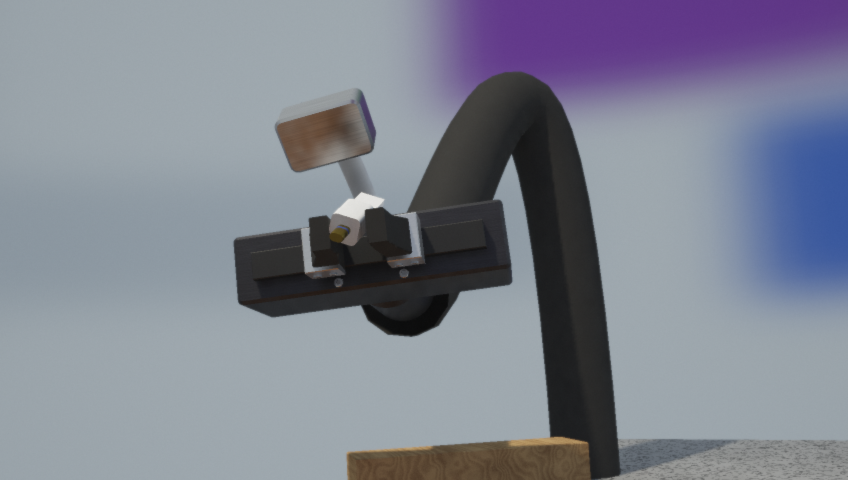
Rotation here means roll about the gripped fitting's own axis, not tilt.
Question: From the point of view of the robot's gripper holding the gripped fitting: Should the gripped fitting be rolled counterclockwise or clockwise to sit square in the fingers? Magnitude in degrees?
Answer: Clockwise, 23.3 degrees
